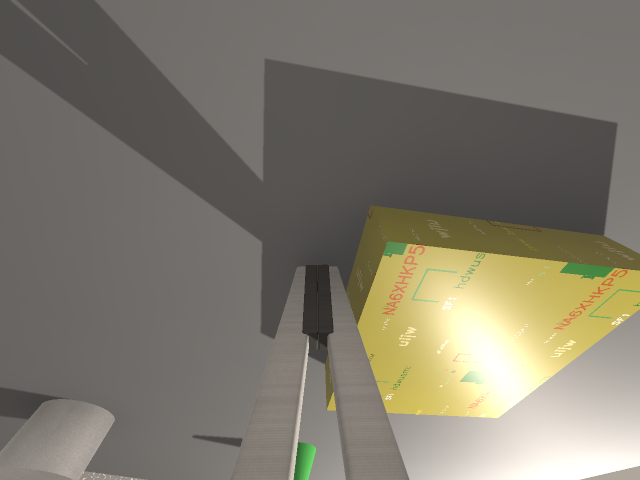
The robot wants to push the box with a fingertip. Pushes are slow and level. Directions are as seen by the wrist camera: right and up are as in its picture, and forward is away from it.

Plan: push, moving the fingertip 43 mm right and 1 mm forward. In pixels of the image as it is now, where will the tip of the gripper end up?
(398, 272)

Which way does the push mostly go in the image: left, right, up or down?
right

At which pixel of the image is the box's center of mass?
(447, 334)

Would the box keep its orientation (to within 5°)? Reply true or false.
false
